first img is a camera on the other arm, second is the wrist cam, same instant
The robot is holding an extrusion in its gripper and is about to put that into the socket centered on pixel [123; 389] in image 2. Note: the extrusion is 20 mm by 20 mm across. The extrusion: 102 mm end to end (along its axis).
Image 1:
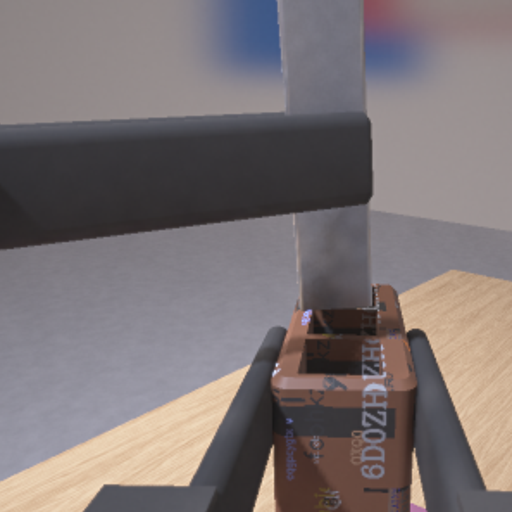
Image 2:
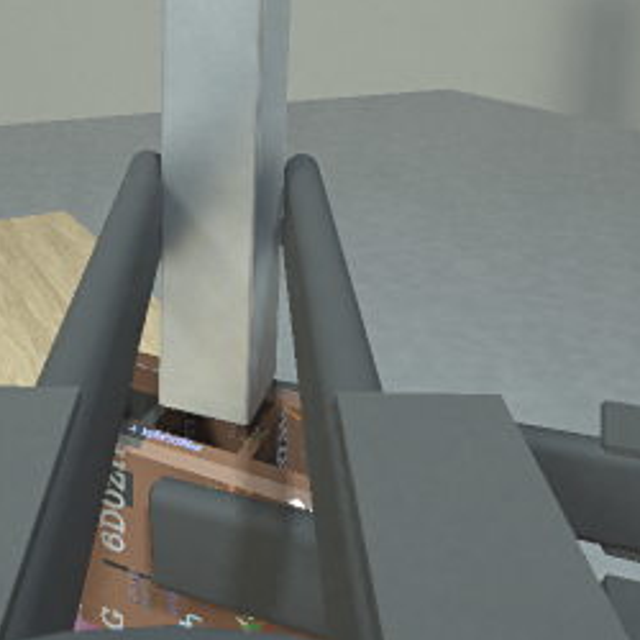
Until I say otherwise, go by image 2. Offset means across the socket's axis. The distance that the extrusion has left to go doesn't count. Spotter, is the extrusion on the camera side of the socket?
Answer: Yes
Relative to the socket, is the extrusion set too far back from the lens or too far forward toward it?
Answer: Too far forward toward the lens, 15.3 mm.
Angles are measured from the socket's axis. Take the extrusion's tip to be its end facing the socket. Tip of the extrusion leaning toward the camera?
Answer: No
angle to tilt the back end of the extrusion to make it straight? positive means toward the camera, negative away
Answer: -4°
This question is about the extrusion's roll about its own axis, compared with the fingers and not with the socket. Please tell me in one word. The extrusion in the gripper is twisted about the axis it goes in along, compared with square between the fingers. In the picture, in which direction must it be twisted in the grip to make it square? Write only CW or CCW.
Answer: CCW
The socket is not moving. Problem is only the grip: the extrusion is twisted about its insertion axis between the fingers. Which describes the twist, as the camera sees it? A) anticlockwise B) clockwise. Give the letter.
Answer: B
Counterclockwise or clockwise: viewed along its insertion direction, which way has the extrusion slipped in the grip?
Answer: It has slipped clockwise in the grip.
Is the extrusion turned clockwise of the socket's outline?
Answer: No.
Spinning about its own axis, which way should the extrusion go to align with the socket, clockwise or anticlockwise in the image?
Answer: It should go clockwise.
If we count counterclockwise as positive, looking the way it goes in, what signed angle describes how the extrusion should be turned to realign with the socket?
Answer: -6°
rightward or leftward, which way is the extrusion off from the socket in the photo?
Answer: rightward
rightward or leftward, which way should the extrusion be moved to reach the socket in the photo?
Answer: leftward
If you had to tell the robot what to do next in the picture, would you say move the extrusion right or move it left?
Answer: I'd say move it left.
